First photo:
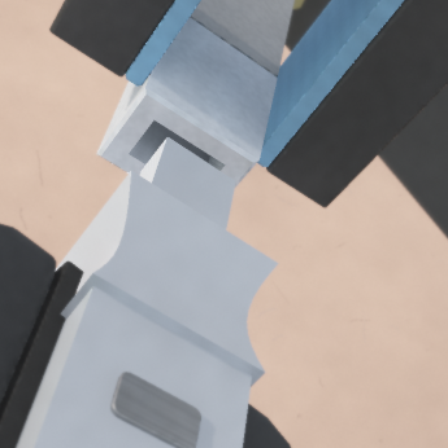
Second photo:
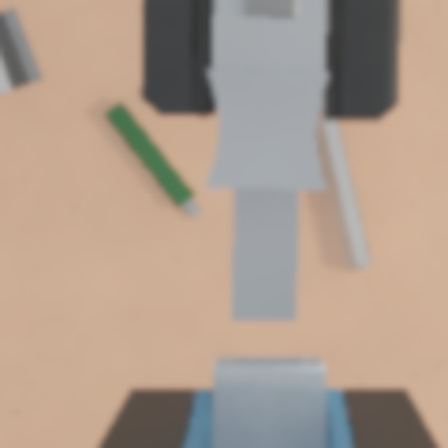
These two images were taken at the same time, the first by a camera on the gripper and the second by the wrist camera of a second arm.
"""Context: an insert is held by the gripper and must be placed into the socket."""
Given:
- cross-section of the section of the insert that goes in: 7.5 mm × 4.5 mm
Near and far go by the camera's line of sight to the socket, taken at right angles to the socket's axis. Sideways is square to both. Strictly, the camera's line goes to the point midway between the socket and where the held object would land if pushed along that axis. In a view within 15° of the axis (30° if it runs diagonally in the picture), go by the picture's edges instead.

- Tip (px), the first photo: [189, 174]
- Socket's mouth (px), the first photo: [177, 159]
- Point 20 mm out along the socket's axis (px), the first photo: [132, 295]
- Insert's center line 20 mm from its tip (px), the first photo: [152, 306]
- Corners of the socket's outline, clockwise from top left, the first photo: [154, 119], [225, 164], [198, 196], [128, 154]
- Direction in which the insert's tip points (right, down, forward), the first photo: [0.00, -0.61, 0.79]
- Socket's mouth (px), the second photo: [269, 361]
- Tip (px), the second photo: [264, 317]
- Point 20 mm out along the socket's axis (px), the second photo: [270, 190]
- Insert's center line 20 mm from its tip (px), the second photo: [267, 144]
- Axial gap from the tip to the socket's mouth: 5 mm
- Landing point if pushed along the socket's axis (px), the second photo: [263, 364]
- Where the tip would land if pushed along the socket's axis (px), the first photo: [199, 142]
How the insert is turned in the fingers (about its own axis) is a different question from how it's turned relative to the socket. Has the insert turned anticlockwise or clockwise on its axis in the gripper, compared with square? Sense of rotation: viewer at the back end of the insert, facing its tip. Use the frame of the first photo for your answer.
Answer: Anticlockwise
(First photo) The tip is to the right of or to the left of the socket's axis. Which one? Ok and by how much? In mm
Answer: Right, 2 mm
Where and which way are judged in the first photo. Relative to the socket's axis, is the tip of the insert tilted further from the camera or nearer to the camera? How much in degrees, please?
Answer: Further, 6°
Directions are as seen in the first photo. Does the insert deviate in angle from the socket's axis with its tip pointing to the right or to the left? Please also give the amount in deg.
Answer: Left, 1°
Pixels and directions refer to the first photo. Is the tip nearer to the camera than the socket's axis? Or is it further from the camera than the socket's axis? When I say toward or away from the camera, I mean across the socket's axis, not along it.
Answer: Nearer
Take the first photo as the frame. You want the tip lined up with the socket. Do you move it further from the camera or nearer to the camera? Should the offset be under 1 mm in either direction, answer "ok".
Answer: Further
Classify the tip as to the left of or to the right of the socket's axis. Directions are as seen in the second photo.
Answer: Left
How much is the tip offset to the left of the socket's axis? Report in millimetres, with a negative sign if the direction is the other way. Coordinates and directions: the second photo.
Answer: +1
